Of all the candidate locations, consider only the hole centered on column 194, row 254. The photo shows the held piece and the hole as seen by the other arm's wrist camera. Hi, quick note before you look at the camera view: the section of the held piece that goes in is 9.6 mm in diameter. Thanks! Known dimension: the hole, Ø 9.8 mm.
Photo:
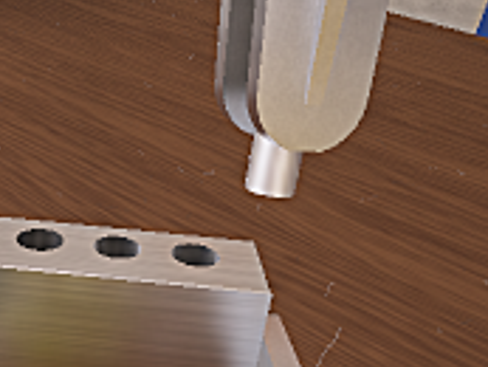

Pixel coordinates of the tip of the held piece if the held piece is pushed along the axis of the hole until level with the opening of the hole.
(256, 252)

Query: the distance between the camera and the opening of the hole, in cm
13.1 cm

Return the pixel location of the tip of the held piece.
(269, 189)

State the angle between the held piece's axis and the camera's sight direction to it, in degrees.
76

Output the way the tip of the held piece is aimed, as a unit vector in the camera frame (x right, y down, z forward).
[-0.11, 0.94, 0.33]

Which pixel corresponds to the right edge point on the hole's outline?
(219, 259)

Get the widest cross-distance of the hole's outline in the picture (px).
49

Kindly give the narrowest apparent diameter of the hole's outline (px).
22

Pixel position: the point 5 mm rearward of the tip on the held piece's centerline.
(274, 165)

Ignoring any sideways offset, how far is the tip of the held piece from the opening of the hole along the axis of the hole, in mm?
14.0 mm

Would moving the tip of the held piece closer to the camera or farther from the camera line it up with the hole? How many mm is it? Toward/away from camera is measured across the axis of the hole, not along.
5.9 mm closer

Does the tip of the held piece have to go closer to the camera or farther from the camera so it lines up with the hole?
Closer

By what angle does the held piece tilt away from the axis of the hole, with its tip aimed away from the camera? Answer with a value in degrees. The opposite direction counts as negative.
-7

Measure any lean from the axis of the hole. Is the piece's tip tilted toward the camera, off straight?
Yes.
